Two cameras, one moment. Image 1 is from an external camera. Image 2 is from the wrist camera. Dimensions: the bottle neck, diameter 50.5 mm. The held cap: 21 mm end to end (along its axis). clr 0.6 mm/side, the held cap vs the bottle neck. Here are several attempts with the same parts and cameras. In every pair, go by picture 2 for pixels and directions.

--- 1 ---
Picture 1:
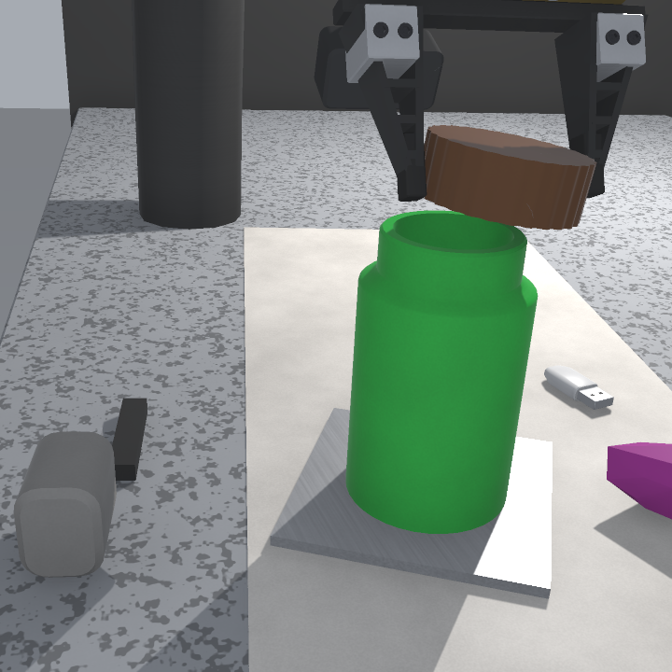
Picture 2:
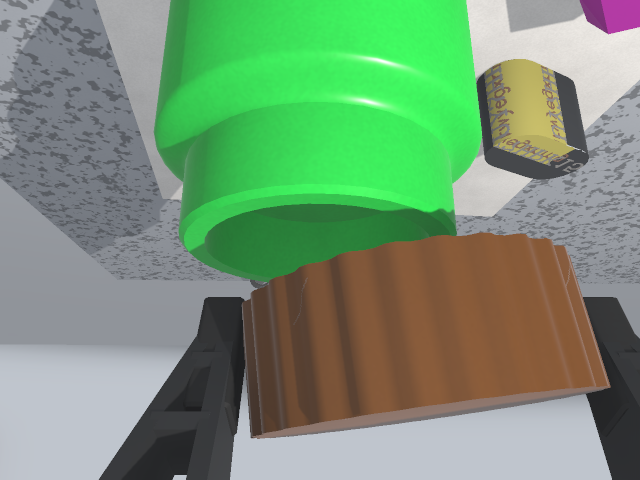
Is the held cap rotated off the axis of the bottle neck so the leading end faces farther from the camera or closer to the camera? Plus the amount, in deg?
0°
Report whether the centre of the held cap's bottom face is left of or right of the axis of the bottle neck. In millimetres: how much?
right, 15 mm
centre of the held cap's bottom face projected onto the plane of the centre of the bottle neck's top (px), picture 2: (398, 249)
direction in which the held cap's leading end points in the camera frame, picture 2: [-0.13, -0.92, 0.36]

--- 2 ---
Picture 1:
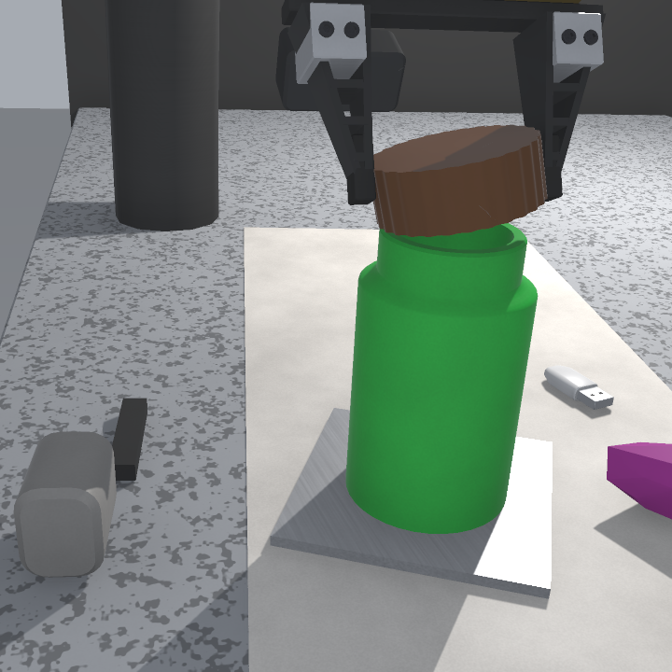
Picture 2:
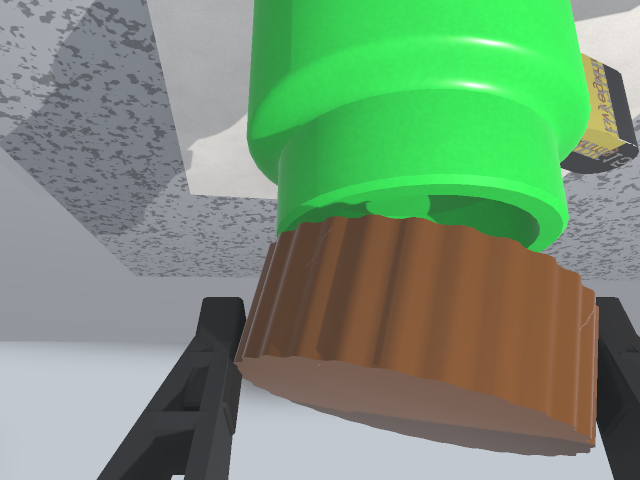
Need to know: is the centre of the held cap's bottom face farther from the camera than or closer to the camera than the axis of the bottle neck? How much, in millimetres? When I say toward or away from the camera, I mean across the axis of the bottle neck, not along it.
farther, 3 mm
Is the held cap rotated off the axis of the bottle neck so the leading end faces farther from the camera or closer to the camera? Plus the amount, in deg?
farther, 7°
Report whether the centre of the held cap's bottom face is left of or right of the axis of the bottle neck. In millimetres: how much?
0 mm
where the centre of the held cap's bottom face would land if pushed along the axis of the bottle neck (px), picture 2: (417, 249)
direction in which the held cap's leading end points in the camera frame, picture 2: [0.23, -0.88, 0.41]

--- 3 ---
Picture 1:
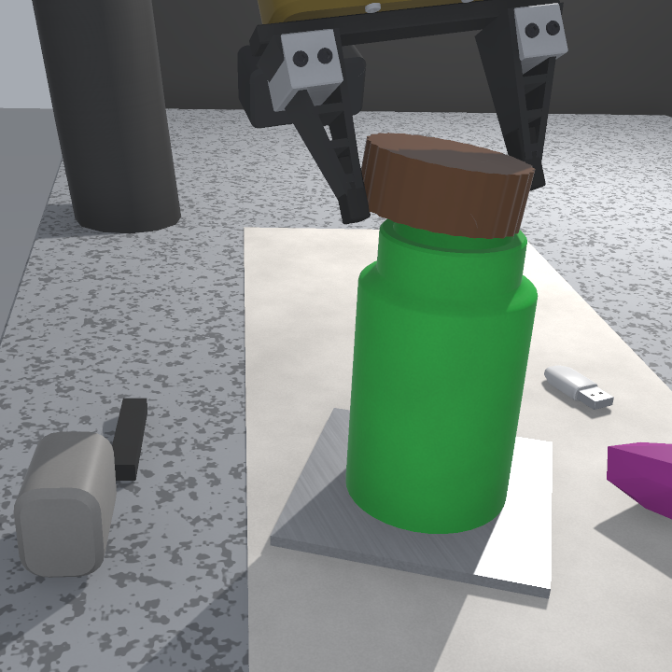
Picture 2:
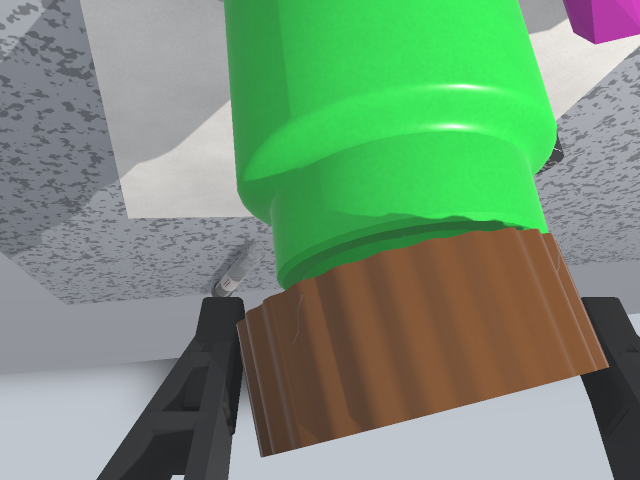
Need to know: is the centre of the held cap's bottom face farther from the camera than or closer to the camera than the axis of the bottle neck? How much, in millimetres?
closer, 5 mm
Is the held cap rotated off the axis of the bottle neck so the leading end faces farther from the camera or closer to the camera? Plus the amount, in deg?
closer, 2°
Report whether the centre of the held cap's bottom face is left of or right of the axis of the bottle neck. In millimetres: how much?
left, 4 mm
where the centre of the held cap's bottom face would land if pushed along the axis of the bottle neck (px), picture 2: (389, 267)
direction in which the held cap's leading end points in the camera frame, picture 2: [-0.24, -0.91, 0.33]
